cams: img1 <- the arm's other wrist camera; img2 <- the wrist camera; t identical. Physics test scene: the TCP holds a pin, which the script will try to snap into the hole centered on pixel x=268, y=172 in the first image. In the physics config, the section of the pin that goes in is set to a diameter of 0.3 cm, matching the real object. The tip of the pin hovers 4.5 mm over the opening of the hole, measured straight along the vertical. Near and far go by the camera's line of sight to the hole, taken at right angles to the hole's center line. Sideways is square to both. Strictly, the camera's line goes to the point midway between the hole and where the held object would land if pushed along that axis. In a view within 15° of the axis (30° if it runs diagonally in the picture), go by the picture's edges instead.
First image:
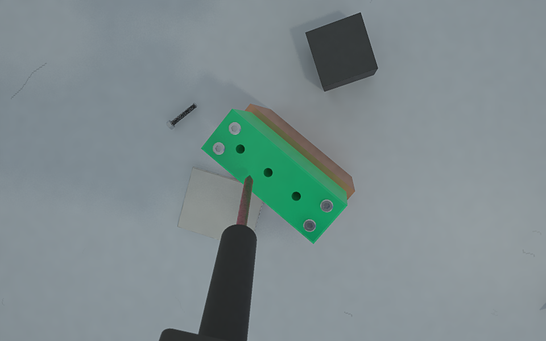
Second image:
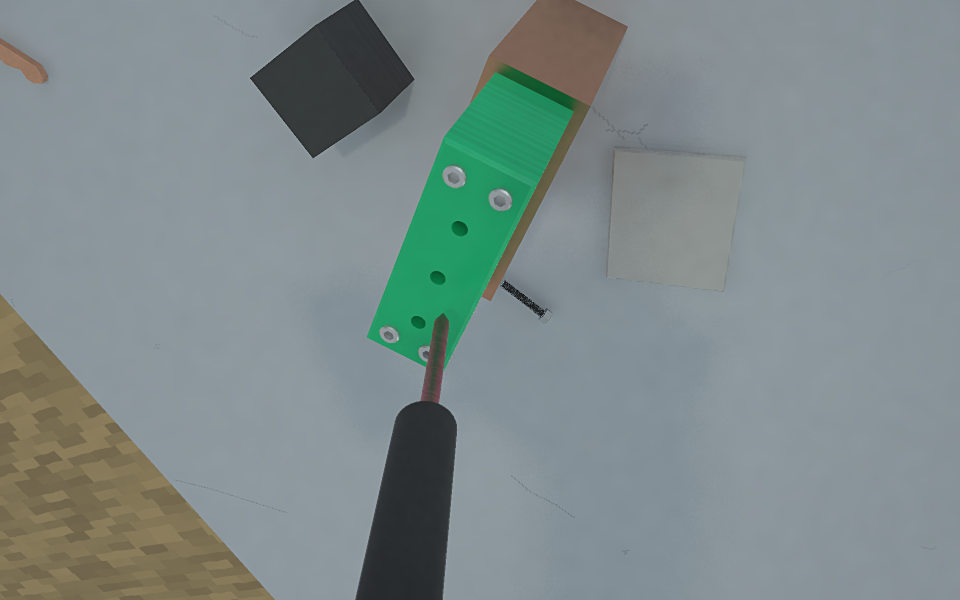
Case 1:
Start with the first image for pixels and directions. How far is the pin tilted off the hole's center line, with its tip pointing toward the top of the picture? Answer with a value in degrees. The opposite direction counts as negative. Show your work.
Tip at [249, 175]
50 mm back along its center line: [235, 258]
If it were straight, that would be at [207, 197]
The difference has a component of 63.1 px toward the bottom of the picture
At about 4.07 px/mm, that's 63.1 / 4.07 = 15.5 mm
Its back end leans asin(15.5 / 50) = 18° that way, so its tip points toward the top of the picture
So: 18

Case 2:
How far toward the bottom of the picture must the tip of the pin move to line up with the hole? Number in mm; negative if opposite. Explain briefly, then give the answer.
Tip at [249, 175], hole at [268, 172]
Gap along the axis ≈ 4.5 mm
Pushed straight in, it lands at [252, 174]
Its miss has a component of 2.1 px toward the bottom of the picture
Scale that way ≈ 2.79 px/mm
Offset = 2.1 / 2.79 = 0.8 mm
So: -0.8

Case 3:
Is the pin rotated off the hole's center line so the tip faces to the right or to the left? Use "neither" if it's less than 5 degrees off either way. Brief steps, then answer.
Tip at [249, 175]
50 mm back along its center line: [235, 258]
If it were straight, that would be at [207, 197]
The difference has a component of 24.5 px to the right
At about 4.03 px/mm, that's 24.5 / 4.03 = 6.1 mm
Its back end leans asin(6.1 / 50) = 7° that way, so its tip points to the left
So: left

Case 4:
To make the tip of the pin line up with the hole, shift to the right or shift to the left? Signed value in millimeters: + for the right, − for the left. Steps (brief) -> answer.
Tip at [249, 175], hole at [268, 172]
Gap along the axis ≈ 4.5 mm
Pushed straight in, it lands at [252, 174]
Its miss has a component of 15.8 px to the left
Scale that way ≈ 2.76 px/mm
Offset = 15.8 / 2.76 = 5.7 mm
So: 5.7
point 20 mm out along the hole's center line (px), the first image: [257, 178]
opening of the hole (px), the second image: [437, 278]
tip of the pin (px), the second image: [443, 313]
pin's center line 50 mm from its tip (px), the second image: [420, 461]
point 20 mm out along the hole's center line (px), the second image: [401, 337]
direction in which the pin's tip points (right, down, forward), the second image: [0.02, -0.40, 0.92]
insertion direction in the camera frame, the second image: [0.28, -0.56, 0.78]
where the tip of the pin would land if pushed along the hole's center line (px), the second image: [450, 301]

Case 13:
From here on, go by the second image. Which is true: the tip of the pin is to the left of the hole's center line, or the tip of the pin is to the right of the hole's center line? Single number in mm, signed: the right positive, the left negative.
4.5

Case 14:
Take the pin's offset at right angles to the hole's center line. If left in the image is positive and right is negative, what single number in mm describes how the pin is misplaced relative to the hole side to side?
-4.5 mm
